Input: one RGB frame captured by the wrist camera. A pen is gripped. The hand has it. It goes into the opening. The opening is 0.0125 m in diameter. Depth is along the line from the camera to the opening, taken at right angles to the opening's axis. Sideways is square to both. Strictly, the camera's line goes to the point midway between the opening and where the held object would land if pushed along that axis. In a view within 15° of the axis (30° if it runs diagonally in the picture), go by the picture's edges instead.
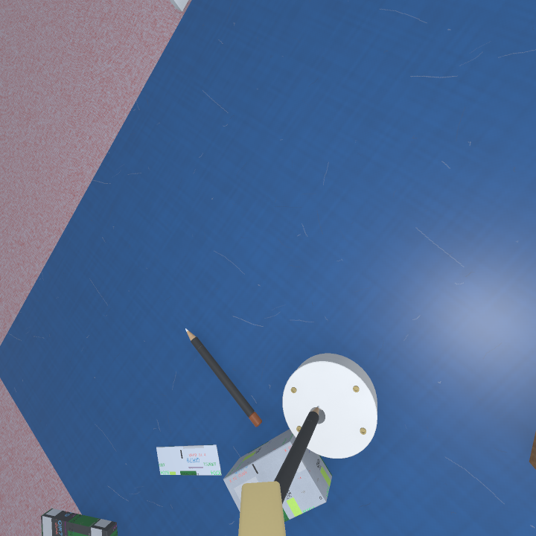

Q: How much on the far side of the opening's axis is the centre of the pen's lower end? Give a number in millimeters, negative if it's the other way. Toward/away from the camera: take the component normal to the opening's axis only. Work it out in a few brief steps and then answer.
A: Leading end at [318, 406], opening at [317, 415]
Gap along the axis ≈ 7.3 mm
Pushed straight in, it lands at [320, 402]
Its miss has a component of 12.9 px toward the camera
Scale that way ≈ 1.25 px/mm
Offset = 12.9 / 1.25 = 10.3 mm
=> -10.3

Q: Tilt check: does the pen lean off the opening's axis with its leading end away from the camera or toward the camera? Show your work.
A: If it were straight, the pen would be seen about 26° from end-on
It's seen about 32° from end-on
Its back end leans 32 - 26 = 6° away from the camera, so its leading end points toward the camera
=> toward

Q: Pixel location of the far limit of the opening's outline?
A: [314, 422]

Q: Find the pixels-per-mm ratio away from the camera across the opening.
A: 1.2

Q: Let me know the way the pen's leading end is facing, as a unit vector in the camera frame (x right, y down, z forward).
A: [0.39, -0.05, 0.92]

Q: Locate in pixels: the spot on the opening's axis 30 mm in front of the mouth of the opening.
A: [308, 435]

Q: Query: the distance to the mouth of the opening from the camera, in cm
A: 24.5 cm
